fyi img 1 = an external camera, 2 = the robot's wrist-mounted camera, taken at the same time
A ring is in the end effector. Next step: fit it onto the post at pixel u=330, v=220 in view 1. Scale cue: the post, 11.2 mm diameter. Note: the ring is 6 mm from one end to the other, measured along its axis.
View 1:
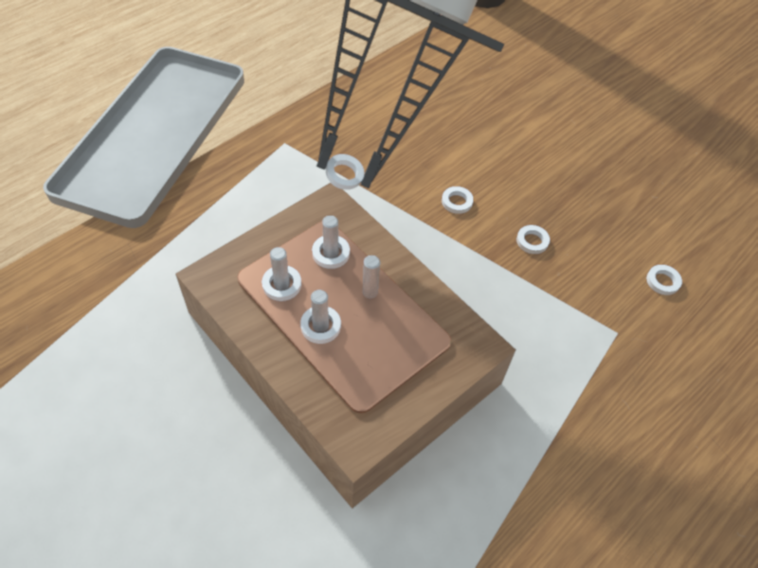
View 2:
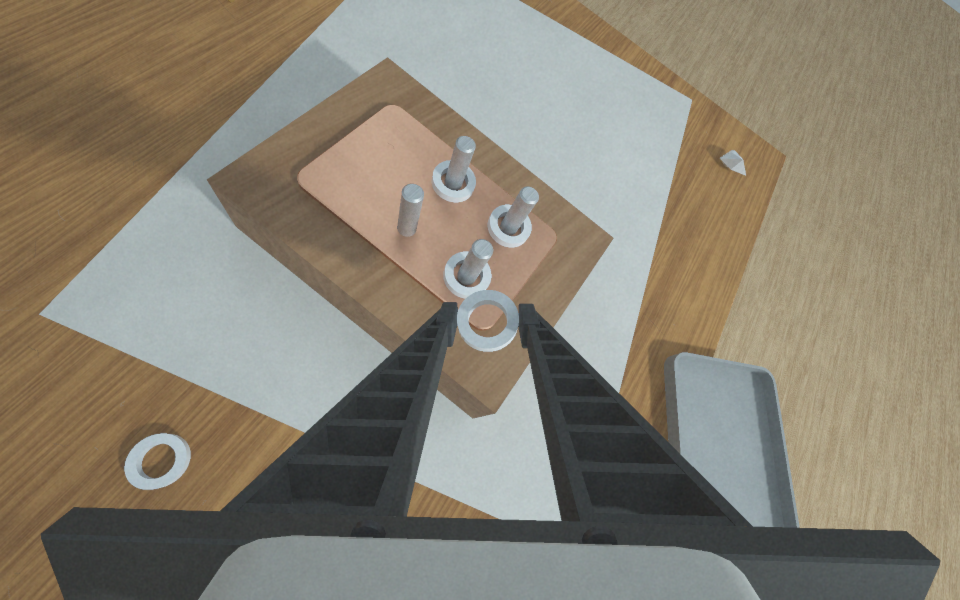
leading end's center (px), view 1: (343, 174)
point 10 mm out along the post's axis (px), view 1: (330, 211)
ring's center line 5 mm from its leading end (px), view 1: (345, 170)
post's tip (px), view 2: (483, 248)
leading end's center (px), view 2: (487, 322)
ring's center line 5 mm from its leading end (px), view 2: (487, 318)
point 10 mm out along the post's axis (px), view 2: (488, 238)
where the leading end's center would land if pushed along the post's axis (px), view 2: (484, 325)
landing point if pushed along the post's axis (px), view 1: (343, 179)

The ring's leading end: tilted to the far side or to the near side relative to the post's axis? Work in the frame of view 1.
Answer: far side

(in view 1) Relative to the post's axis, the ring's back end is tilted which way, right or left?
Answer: right

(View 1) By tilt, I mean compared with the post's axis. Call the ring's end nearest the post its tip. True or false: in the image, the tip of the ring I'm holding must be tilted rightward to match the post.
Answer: True

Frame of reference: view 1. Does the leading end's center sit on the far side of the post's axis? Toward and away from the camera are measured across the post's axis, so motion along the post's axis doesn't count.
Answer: yes

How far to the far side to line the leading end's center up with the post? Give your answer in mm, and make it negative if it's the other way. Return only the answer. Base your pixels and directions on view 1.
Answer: -38.9

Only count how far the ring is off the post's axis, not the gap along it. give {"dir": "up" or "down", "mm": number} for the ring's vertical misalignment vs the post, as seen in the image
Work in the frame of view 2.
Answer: {"dir": "down", "mm": 40.1}

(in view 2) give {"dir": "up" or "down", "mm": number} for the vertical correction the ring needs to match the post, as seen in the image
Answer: {"dir": "up", "mm": 40.1}

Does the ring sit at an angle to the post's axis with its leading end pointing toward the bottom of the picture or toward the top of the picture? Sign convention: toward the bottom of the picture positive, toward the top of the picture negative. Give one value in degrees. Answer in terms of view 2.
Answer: 3
